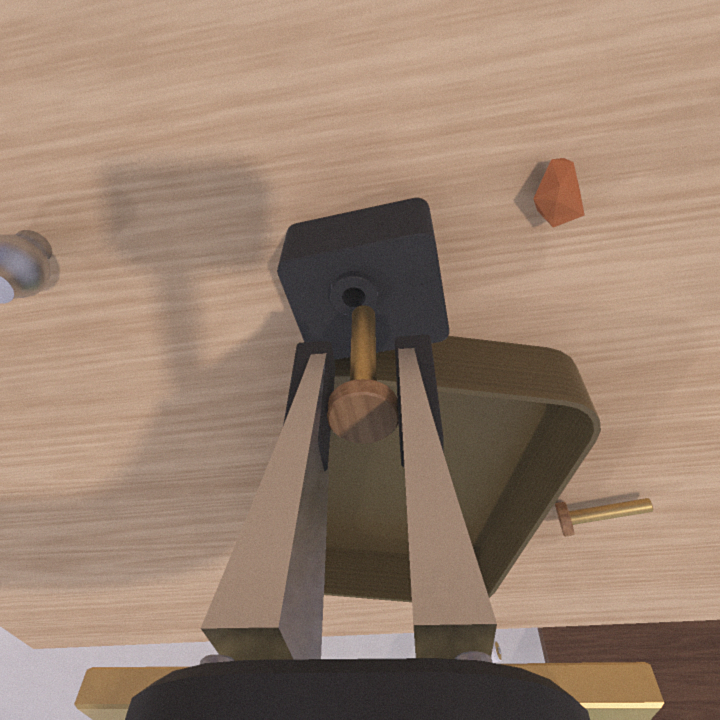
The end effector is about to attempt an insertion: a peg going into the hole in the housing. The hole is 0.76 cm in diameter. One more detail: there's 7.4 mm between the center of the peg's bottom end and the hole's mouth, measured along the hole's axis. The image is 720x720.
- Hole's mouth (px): (353, 297)
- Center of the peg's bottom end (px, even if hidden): (363, 314)
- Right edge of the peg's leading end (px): (373, 314)
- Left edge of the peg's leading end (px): (353, 313)
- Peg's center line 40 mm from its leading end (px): (363, 403)
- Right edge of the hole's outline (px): (365, 297)
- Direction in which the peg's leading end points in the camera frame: [0.02, -0.63, 0.78]
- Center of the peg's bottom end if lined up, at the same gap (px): (353, 311)
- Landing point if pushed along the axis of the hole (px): (363, 300)

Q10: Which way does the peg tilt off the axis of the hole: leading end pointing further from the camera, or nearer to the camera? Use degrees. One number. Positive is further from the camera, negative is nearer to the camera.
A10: 2.6

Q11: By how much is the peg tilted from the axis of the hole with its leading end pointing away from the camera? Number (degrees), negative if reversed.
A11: 2.6

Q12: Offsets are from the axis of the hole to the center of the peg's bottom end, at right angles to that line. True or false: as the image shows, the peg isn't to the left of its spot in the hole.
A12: True

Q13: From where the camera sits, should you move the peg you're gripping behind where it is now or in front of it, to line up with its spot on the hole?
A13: In front

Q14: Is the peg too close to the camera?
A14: No.
